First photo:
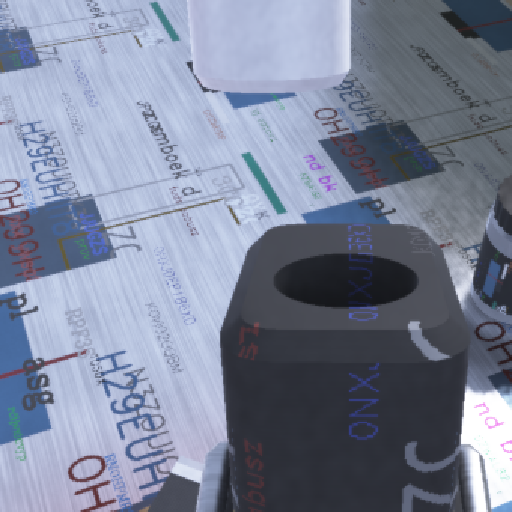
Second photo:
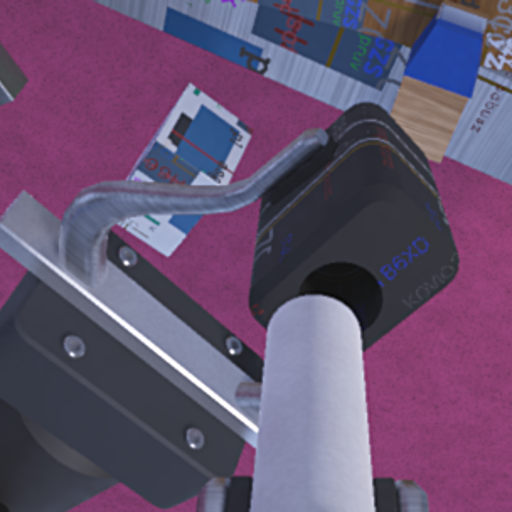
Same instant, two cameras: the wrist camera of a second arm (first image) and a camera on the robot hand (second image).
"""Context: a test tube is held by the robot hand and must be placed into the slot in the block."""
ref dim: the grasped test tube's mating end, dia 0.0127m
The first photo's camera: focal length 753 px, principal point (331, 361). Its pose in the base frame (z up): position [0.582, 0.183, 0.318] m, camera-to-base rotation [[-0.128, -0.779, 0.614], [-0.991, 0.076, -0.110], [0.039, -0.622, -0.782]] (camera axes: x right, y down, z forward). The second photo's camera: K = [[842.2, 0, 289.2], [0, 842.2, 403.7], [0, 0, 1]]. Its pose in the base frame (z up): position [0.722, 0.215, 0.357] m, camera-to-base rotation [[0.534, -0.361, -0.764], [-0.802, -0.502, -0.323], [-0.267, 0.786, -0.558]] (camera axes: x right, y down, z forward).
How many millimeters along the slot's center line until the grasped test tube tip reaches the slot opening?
17 mm
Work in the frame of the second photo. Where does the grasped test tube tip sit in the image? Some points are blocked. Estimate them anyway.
(313, 332)
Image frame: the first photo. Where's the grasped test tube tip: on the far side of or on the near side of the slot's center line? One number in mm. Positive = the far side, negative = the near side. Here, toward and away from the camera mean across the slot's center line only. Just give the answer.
0
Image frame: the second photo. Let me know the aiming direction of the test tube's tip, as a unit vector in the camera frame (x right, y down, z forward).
[0.03, -0.58, 0.81]
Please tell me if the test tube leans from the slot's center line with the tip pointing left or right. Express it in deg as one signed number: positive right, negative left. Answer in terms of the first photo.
0
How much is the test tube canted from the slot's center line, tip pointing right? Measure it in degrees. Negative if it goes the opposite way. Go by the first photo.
0
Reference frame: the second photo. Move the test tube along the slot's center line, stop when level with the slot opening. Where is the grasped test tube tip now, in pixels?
(313, 275)
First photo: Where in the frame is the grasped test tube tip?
(272, 82)
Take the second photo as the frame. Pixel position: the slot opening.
(339, 301)
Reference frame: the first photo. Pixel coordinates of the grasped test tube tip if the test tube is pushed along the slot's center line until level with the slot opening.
(280, 278)
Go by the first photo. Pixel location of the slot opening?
(345, 278)
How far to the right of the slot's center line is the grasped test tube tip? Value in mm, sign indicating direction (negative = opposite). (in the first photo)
-6
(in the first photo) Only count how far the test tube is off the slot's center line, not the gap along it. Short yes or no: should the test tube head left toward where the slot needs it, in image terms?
No
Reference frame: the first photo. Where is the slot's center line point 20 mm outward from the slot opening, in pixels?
(346, 46)
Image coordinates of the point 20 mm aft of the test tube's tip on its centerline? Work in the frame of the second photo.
(313, 419)
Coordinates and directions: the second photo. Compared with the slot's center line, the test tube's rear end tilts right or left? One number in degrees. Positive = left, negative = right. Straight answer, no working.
0
